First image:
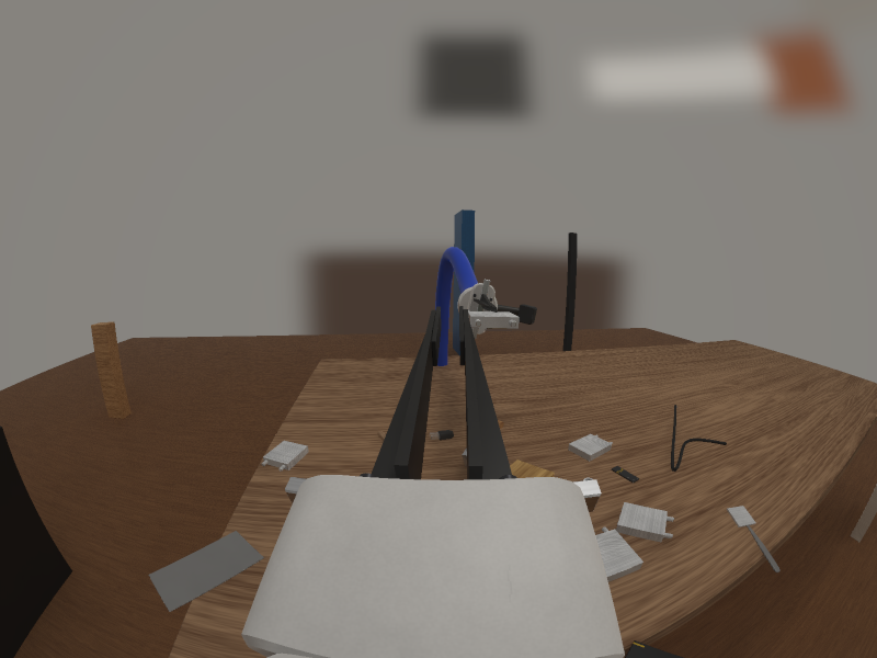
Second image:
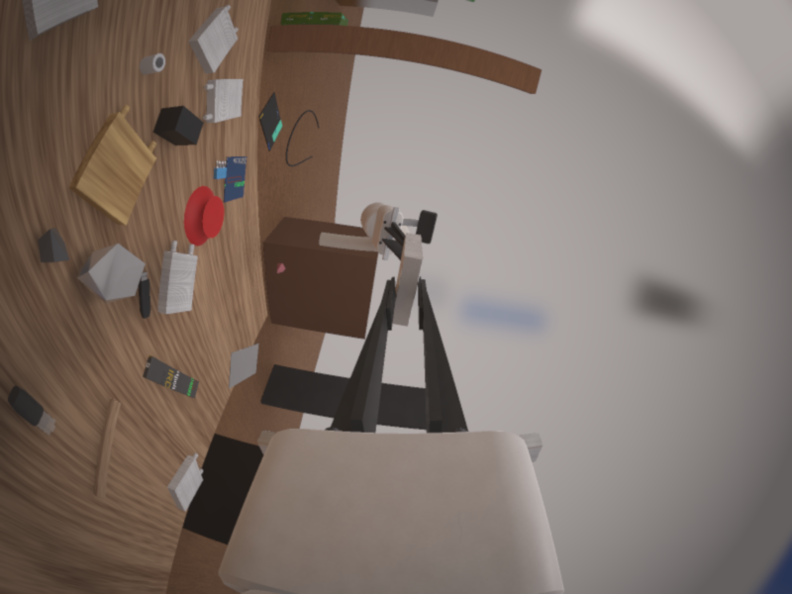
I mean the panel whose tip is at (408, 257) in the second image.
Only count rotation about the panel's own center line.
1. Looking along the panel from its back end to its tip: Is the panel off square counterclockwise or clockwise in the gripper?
Clockwise
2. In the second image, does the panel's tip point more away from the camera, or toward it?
Away
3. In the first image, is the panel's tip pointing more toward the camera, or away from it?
Toward
